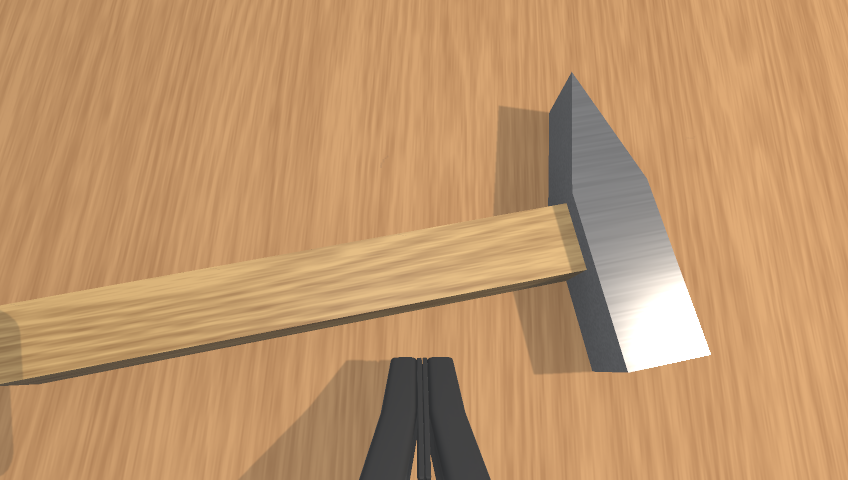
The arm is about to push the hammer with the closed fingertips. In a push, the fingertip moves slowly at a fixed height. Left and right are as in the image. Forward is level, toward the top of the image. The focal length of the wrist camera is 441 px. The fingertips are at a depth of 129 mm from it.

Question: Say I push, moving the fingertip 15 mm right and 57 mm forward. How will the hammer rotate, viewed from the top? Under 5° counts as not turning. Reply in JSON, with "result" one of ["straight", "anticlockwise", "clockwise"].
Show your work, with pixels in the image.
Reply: The push goes from [421, 374] to [466, 194].
In the image, it goes mostly up.
The center of mass is at [575, 249].
The push's line passes left of the center of mass.
Pushing up, left of the center of mass, turns it clockwise.
Answer: {"result": "clockwise"}
